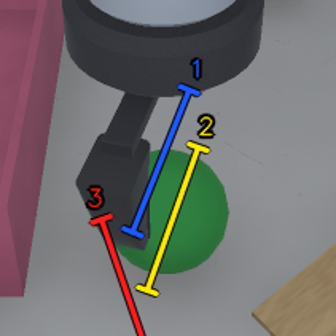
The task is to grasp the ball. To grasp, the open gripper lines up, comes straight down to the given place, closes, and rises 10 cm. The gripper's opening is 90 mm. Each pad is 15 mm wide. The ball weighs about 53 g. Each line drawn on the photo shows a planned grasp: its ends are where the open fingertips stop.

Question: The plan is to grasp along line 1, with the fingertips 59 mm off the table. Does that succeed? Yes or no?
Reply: No
